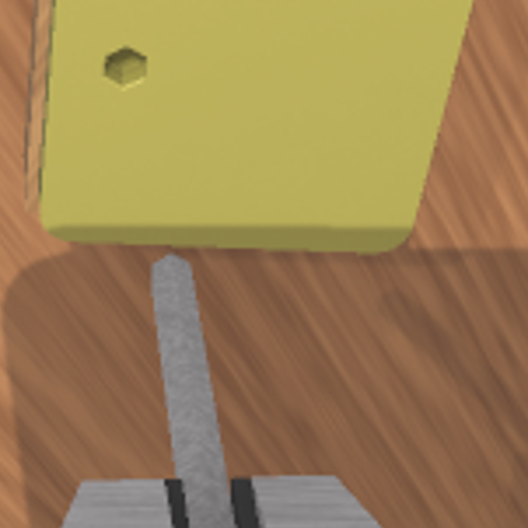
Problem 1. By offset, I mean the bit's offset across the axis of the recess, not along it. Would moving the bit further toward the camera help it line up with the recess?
Yes
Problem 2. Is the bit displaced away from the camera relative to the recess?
Yes
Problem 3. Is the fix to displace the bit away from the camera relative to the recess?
No
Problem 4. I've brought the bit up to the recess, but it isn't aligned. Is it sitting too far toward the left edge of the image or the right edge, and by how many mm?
The right edge, 2.5 mm
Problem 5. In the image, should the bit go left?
Yes
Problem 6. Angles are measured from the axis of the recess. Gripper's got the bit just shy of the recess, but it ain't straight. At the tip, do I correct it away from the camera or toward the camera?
Toward
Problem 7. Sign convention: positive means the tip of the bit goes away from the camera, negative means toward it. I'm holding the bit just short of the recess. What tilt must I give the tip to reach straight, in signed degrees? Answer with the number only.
-12
